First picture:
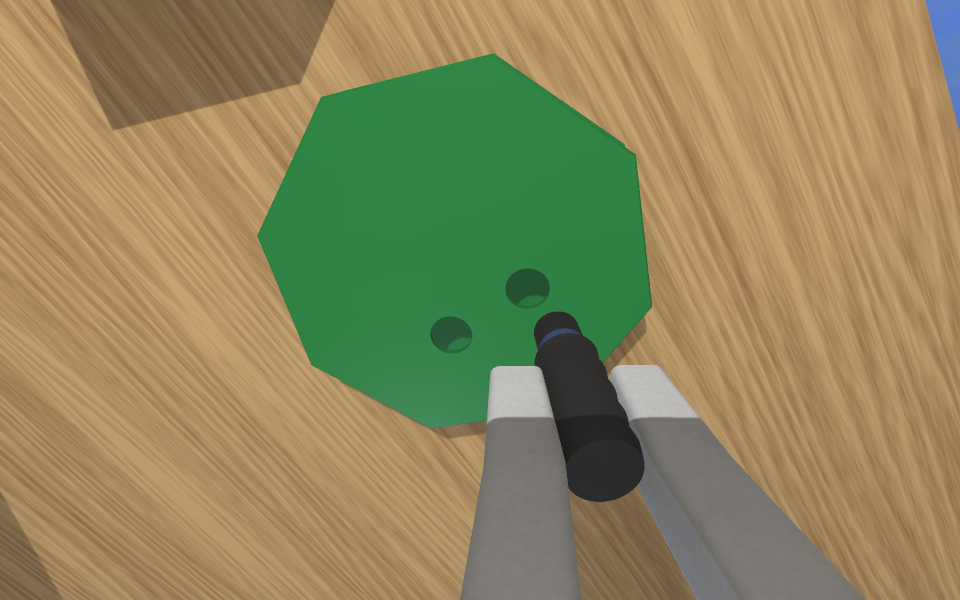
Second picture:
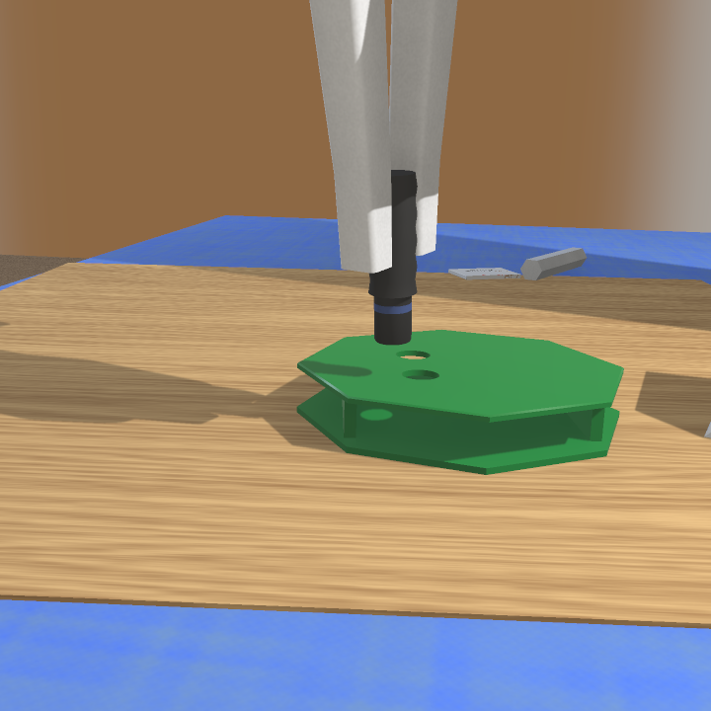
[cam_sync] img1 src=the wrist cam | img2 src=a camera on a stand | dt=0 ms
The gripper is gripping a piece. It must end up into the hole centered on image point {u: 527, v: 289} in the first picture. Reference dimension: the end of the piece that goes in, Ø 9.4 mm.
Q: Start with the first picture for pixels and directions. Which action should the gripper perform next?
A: Swing the piece's rear end 6° to the left, pivoting on its tip. Move the piece 5 mm to the left and 6 mm nearer to the camera. Then guide it straight in.
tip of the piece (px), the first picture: (555, 330)
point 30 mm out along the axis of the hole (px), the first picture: (530, 360)
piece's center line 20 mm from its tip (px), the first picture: (574, 383)
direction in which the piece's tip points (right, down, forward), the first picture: [-0.03, -0.42, 0.91]
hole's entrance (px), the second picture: (420, 374)
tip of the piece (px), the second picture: (392, 339)
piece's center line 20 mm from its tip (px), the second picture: (392, 262)
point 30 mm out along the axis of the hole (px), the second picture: (425, 259)
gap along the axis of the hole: 10 mm
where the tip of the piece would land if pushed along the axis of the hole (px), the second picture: (391, 376)
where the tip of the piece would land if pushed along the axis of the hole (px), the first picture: (553, 310)
